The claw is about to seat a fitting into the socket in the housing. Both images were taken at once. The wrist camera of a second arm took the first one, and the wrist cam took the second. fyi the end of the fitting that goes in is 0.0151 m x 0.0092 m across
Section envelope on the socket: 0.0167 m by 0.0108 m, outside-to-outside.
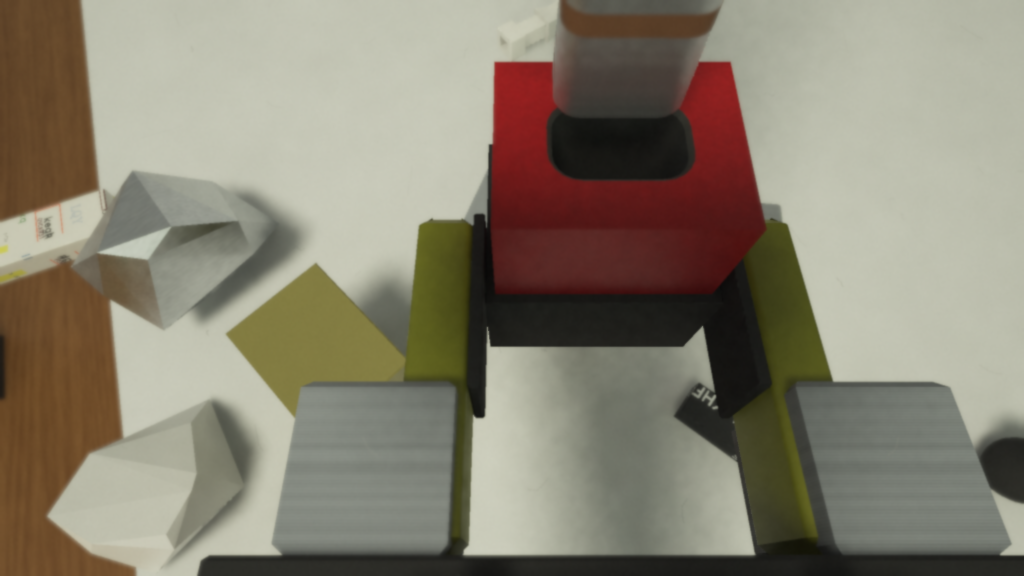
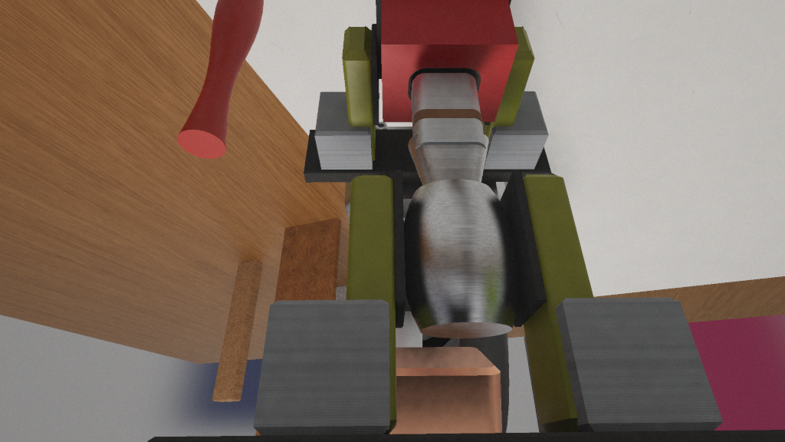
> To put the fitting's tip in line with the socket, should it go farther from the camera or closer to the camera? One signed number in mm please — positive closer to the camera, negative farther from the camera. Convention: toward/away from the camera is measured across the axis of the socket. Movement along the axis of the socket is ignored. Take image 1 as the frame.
3.6

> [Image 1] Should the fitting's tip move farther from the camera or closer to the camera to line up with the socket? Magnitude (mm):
closer, 3.6 mm
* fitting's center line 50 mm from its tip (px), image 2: [461, 284]
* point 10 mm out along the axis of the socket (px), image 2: [446, 117]
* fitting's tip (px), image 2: [442, 87]
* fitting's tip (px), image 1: [615, 88]
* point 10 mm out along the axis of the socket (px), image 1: [637, 78]
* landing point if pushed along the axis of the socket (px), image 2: [441, 74]

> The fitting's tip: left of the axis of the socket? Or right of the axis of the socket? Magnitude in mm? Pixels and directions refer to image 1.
left, 2.0 mm

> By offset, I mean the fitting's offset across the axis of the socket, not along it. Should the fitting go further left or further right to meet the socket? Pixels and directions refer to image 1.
right
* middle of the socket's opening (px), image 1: [620, 139]

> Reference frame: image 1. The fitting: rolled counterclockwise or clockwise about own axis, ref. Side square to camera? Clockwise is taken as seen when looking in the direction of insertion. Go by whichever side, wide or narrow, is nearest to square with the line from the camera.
counterclockwise
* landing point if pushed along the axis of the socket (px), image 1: [609, 113]
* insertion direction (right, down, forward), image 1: [0.00, 0.40, 0.92]

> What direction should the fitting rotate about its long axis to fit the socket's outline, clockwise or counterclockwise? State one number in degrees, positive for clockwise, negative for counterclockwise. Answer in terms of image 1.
0
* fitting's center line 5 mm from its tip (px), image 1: [623, 55]
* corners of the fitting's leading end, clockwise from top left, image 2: [413, 73], [475, 72], [469, 100], [412, 100]
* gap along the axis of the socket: 4.3 mm
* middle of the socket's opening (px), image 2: [443, 87]
